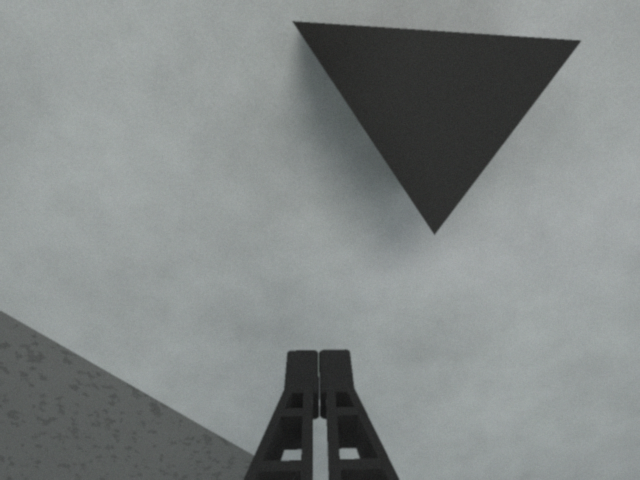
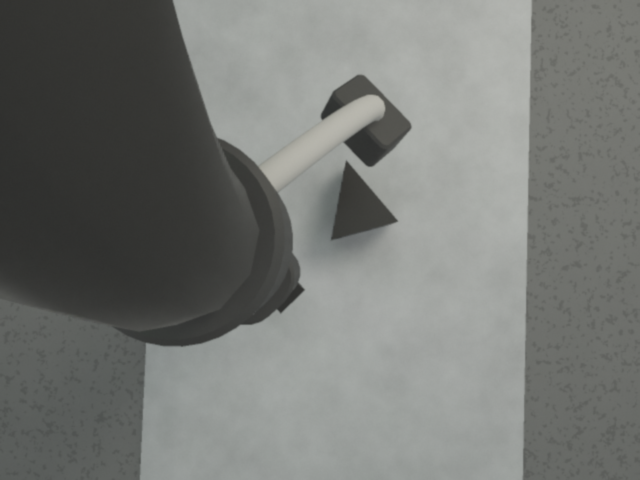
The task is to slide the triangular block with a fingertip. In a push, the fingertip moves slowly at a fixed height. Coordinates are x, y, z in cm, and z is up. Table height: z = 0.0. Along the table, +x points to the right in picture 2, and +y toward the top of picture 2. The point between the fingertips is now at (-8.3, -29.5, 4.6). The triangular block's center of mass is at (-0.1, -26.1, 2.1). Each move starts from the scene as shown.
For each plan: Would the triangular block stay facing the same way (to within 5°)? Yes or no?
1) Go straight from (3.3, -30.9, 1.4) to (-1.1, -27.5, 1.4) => No
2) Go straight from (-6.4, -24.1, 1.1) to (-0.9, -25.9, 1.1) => Yes
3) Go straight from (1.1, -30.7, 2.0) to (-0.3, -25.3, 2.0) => Yes
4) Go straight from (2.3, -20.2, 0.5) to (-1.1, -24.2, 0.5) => No
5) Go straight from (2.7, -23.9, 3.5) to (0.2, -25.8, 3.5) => Yes
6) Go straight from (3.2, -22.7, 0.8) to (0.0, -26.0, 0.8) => Yes
